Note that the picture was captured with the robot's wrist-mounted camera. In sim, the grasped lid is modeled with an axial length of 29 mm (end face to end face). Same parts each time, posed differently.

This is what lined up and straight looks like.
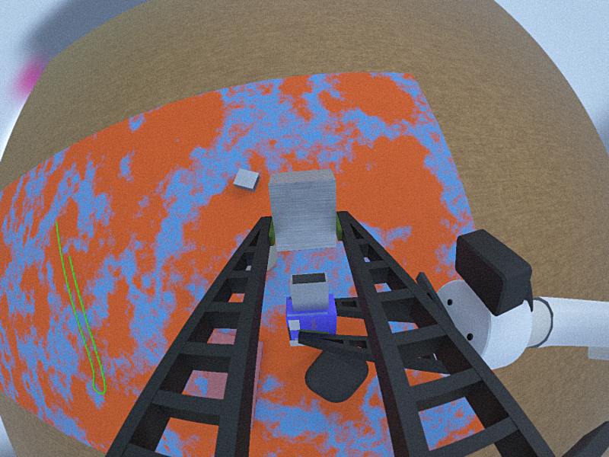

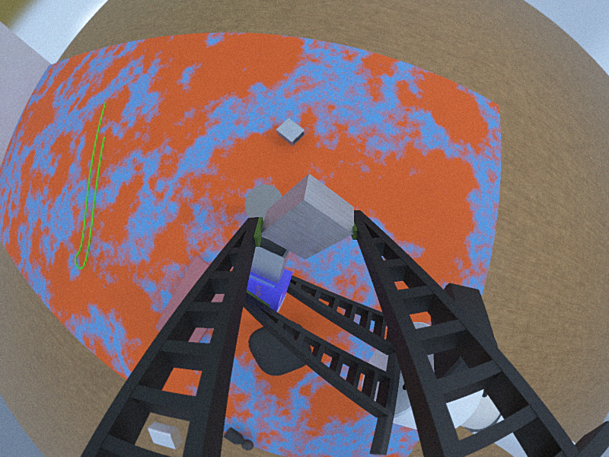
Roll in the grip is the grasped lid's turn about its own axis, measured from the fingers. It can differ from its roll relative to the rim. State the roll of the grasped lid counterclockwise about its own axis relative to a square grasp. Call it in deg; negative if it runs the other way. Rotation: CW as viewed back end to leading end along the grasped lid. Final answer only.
-14

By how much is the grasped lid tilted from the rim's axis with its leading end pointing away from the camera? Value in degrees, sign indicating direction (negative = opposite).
14

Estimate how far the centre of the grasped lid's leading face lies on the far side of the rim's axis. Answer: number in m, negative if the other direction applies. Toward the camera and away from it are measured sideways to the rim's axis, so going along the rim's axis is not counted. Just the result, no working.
0.0005

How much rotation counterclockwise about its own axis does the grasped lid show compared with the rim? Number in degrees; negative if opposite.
17
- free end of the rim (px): (269, 245)
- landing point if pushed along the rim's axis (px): (282, 247)

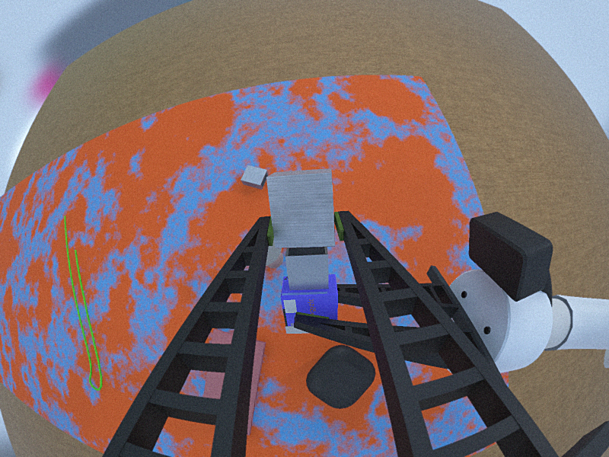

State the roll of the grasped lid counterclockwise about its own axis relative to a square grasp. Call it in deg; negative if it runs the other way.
-8

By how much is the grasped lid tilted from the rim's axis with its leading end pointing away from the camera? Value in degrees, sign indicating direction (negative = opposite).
-7

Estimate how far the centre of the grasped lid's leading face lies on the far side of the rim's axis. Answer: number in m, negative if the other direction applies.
-0.0002

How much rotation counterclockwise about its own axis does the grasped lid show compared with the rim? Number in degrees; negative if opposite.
-5
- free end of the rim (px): (306, 250)
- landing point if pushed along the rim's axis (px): (307, 251)

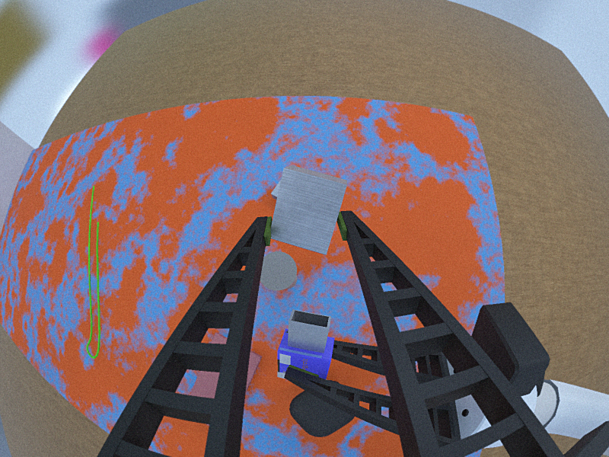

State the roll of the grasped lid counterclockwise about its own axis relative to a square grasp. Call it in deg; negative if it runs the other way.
-12

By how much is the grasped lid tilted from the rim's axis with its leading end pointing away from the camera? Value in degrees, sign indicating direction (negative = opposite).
-5

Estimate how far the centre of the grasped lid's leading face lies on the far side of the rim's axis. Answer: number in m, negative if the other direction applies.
0.0142

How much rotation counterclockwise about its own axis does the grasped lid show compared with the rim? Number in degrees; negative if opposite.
0
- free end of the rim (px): (310, 318)
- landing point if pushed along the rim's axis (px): (296, 296)

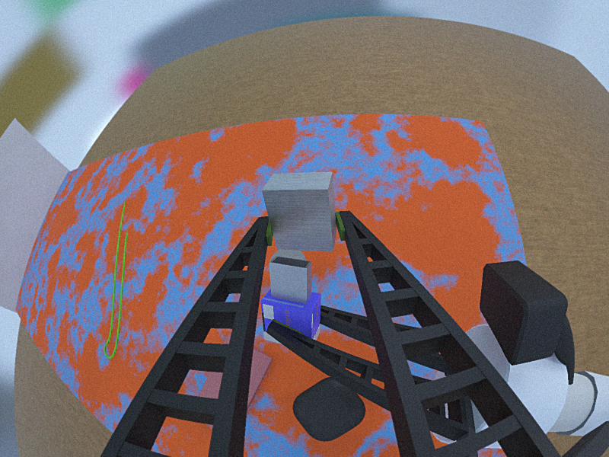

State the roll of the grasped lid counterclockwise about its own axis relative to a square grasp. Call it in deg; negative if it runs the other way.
-14

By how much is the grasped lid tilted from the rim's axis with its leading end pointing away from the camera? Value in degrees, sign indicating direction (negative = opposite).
20

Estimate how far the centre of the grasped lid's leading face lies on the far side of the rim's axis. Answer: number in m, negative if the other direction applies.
-0.0014

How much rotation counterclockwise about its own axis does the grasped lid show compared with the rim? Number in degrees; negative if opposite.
5
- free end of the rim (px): (290, 261)
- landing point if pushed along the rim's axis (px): (307, 263)

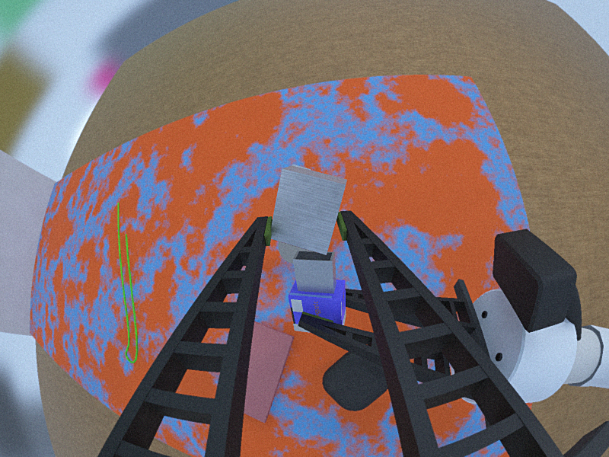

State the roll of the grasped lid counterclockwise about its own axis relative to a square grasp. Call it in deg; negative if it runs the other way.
-14

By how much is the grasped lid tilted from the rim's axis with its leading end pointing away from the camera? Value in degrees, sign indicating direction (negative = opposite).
-3

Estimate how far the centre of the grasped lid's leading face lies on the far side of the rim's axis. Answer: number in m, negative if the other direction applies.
-0.0033

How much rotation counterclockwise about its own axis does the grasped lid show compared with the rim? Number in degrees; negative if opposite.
2
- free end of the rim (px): (313, 255)
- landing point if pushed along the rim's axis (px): (303, 261)

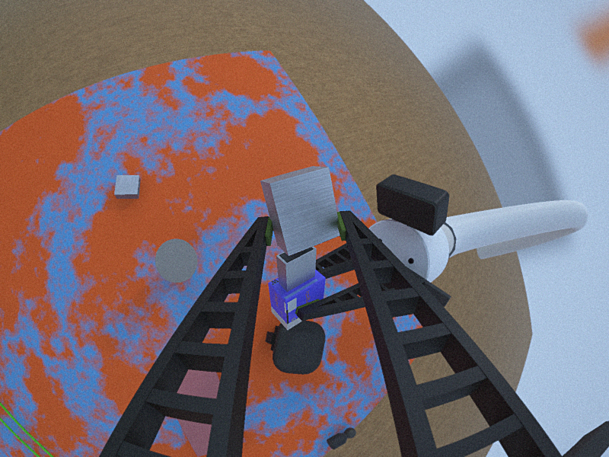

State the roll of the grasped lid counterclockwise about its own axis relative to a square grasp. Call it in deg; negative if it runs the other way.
24

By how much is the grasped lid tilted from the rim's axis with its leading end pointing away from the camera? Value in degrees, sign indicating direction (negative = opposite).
-14

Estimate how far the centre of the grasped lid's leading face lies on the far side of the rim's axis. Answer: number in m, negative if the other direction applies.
-0.0059

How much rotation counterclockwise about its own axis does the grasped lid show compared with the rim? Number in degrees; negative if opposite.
-12
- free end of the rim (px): (296, 252)
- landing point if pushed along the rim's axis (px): (308, 260)

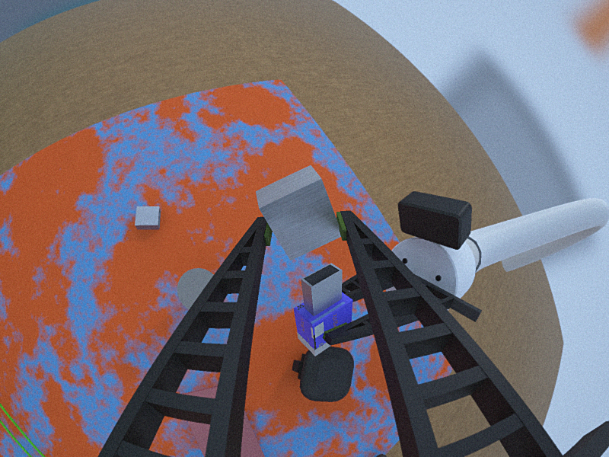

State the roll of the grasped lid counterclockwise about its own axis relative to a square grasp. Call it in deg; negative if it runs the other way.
13

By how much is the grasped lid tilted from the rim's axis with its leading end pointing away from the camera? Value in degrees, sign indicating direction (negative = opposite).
13

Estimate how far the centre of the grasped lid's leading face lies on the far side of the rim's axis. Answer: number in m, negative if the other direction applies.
0.0047

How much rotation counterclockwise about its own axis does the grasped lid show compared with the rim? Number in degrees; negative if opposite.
-23
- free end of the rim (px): (321, 274)
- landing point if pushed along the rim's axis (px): (314, 268)
